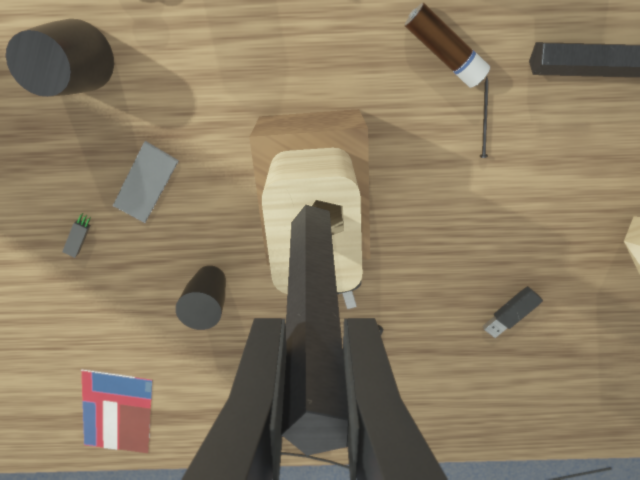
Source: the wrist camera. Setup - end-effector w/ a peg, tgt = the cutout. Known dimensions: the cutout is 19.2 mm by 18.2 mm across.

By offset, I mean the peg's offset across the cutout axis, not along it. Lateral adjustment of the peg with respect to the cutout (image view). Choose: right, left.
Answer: Right

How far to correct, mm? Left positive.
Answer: -5 mm

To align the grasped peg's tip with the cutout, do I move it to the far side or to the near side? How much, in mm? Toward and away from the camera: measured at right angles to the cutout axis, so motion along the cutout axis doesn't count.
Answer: 1 mm to the far side

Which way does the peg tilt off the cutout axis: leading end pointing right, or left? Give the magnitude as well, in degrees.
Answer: 1° left

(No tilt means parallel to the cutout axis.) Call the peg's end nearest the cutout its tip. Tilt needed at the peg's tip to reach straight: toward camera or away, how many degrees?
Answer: Away, 5°

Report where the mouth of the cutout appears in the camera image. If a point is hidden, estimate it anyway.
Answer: (324, 219)

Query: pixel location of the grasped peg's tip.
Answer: (312, 221)

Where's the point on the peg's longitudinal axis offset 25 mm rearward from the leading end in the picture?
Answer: (313, 254)

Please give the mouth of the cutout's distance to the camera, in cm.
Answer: 19.7 cm

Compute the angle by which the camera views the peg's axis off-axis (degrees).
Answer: 29

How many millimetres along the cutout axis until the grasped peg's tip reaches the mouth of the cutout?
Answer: 3 mm

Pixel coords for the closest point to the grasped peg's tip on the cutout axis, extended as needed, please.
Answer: (324, 222)

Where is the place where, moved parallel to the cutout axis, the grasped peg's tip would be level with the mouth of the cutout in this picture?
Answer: (312, 219)

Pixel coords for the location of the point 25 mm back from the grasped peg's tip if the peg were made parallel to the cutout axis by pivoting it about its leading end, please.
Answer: (312, 249)
